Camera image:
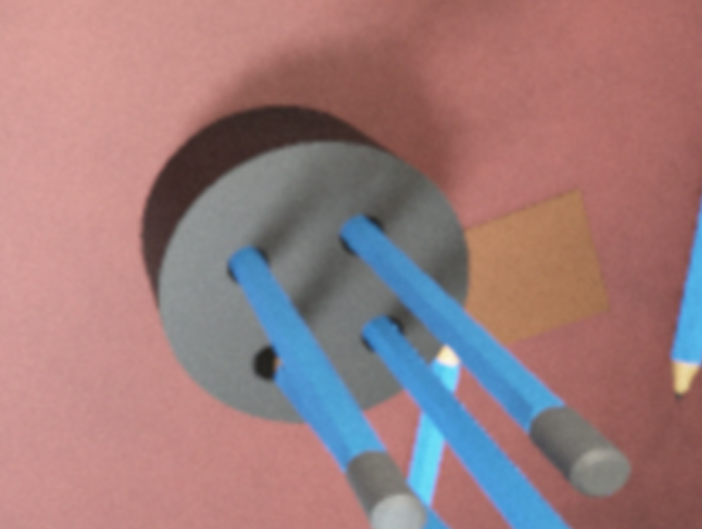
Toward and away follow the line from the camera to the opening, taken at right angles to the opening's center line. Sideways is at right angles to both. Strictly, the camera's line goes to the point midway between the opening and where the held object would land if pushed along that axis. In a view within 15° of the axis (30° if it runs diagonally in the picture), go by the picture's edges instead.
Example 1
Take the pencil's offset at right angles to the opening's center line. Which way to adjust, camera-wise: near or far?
Far.
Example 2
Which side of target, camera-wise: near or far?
Near.
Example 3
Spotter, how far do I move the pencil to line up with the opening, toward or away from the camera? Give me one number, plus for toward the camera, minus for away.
-2.9 mm
